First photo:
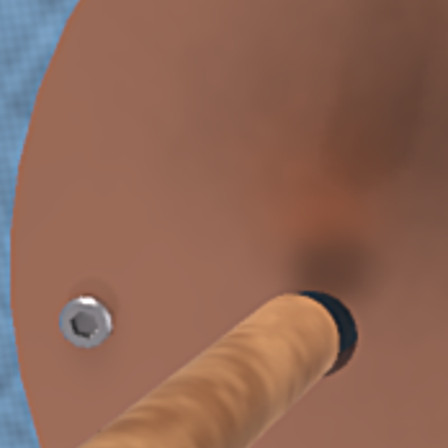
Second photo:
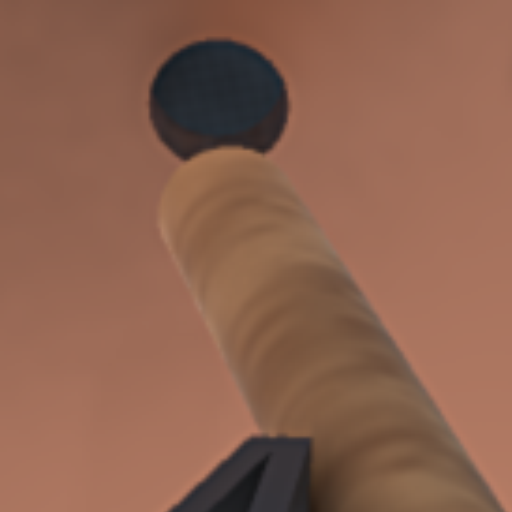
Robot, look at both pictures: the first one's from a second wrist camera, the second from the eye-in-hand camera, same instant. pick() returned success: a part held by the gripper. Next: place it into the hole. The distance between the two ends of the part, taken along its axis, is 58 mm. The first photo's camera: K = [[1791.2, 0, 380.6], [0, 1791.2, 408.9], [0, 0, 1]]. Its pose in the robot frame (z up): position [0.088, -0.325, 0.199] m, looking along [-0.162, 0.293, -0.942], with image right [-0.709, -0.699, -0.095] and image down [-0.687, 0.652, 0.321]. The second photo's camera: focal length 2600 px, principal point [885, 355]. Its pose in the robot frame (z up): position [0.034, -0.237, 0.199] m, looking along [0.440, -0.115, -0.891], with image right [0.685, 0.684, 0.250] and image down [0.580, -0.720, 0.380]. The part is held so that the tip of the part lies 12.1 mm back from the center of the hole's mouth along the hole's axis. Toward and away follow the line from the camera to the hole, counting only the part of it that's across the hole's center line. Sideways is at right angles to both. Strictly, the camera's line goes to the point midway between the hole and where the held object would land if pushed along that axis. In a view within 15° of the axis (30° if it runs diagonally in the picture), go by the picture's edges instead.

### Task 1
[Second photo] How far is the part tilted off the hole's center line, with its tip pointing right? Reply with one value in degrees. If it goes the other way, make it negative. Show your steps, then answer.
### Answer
Tip at [228, 212]
30 mm back along its center line: [338, 404]
If it were straight, that would be at [242, 406]
The difference has a component of 95.7 px right
At about 19.94 px/mm, that's 95.7 / 19.94 = 4.8 mm
Its tail end leans asin(4.8 / 30) = 9° that way, so its tip points left
=> -9

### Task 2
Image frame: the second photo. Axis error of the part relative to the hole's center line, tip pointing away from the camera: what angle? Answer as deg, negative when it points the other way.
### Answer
-1

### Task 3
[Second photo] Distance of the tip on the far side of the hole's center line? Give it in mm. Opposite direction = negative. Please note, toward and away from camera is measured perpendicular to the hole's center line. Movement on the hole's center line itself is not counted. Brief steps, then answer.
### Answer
The second photo: tip at [228, 212], hole at [219, 105]
The first photo: tip at [295, 339], hole at [312, 334]
Let g be the gap along the axis, d the offset away from the second photo's camera, and s the offset to the right in the second photo
s ≈ 0.0 mm
In the second photo it looks 6.5 mm out along the axis: 0.29 g + 0.96 d = 6.5
In the first photo it looks 1.0 mm out along the axis: 0.31 g - 0.87 d + 0.38 s = 1.0
Solving: g = 12.0 mm, d = 3.1 mm
=> 3.1

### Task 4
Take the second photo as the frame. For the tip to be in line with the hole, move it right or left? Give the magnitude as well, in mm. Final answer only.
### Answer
0.0 mm
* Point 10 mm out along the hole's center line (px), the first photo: [298, 365]
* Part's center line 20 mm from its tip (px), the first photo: [221, 402]
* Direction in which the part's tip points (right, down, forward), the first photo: [0.25, -0.29, 0.92]
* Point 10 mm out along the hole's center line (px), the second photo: [222, 153]
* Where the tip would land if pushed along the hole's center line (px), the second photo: [223, 151]
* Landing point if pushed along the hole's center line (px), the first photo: [312, 303]

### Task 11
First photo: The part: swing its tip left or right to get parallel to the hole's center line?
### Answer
Left

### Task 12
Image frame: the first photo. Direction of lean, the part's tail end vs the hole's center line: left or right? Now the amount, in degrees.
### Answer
9° left
